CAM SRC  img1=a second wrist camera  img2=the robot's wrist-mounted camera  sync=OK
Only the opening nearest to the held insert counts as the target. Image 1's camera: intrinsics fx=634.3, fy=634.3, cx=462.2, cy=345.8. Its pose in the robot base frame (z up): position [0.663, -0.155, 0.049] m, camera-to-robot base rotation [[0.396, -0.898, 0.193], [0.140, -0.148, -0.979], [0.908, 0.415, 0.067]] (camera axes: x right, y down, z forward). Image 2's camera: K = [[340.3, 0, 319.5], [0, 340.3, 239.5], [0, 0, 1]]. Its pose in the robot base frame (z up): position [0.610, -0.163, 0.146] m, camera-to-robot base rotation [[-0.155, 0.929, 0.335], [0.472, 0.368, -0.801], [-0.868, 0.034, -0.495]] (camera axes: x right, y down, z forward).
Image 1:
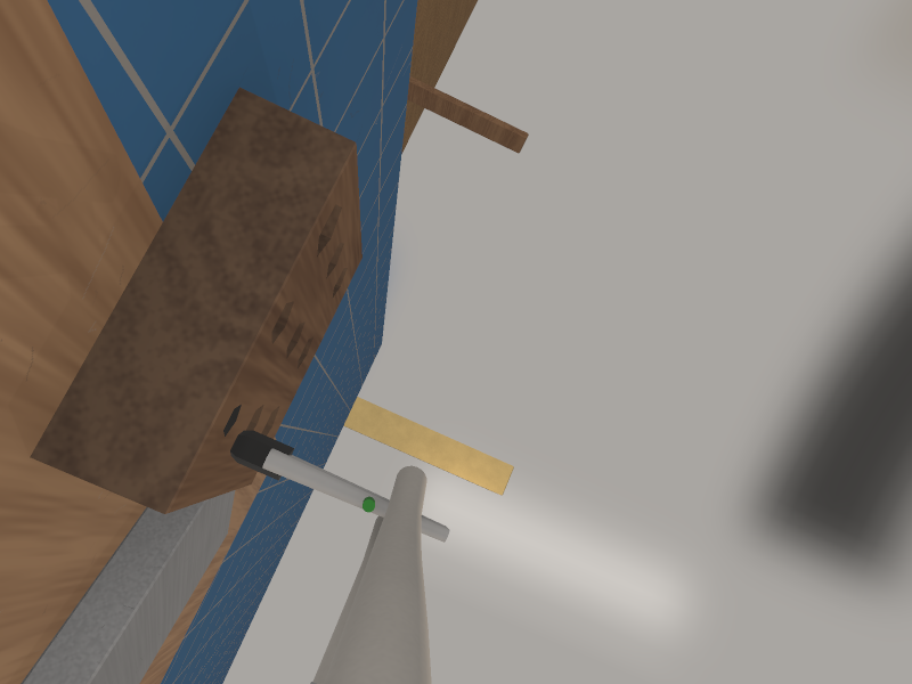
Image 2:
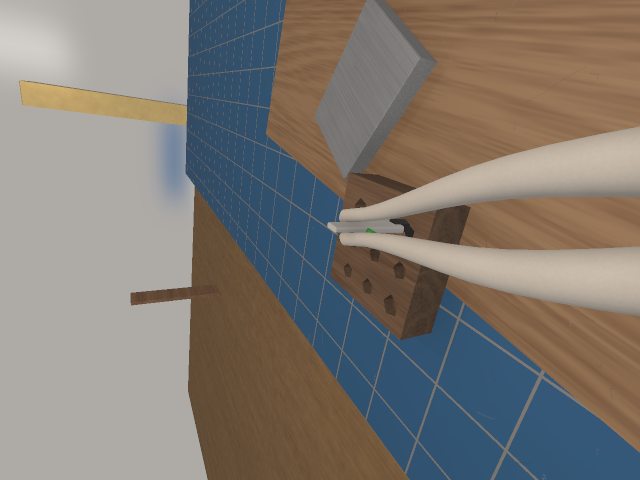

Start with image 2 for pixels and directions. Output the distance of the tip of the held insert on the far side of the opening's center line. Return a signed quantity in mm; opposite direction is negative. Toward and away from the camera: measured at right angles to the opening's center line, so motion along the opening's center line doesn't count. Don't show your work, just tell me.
-0.6

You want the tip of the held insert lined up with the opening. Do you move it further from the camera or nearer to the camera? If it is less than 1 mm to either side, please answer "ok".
ok

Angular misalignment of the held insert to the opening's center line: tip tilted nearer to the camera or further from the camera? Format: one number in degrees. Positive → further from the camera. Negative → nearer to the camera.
+0.4
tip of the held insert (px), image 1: (236, 443)
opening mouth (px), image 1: (232, 420)
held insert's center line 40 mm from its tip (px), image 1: (430, 527)
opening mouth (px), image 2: (409, 233)
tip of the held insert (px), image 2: (406, 225)
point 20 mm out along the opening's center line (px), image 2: (377, 234)
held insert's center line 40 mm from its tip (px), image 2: (338, 227)
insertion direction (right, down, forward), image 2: [0.87, -0.03, 0.50]
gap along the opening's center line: 2.5 mm
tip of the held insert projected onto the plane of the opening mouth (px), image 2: (410, 225)
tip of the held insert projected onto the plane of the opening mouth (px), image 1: (224, 437)
